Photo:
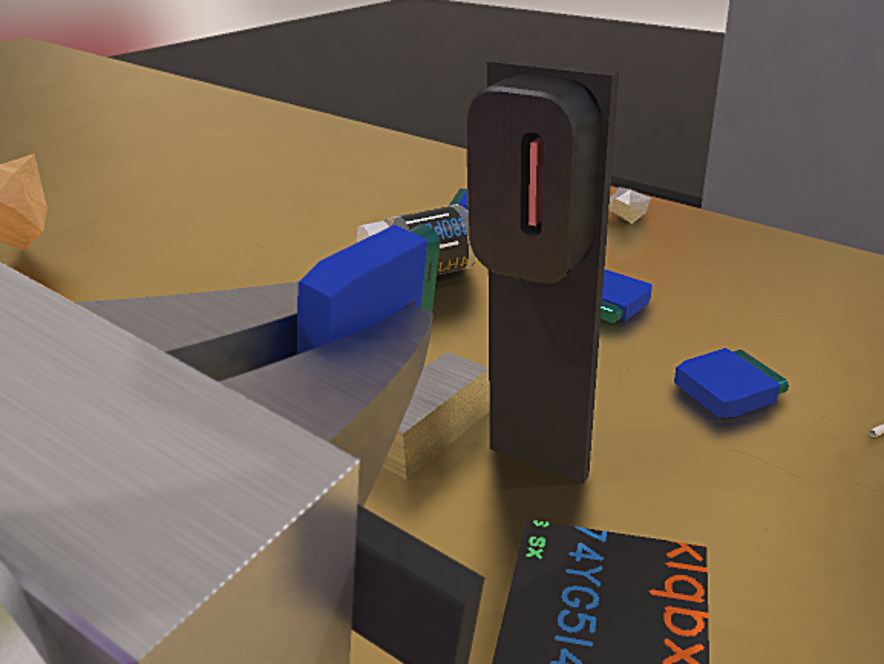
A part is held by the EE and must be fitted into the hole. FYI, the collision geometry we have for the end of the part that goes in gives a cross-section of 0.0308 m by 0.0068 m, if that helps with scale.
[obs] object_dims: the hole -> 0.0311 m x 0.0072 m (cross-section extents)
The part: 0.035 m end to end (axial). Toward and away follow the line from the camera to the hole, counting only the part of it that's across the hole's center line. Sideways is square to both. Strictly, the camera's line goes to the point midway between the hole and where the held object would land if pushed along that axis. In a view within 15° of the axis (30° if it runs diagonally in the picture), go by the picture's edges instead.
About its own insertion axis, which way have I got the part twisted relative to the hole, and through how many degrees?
Clockwise, through 9 degrees.
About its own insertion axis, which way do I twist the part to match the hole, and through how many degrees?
Counterclockwise, through 9 degrees.
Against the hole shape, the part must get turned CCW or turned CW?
CCW
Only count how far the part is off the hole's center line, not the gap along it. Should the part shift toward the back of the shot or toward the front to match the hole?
Toward the back
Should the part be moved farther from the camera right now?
Yes
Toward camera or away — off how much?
6 mm toward the camera.
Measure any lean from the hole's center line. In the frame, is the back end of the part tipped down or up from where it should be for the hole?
up
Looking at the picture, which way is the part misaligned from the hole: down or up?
Down
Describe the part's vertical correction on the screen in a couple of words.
Move it up
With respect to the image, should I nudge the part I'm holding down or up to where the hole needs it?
up
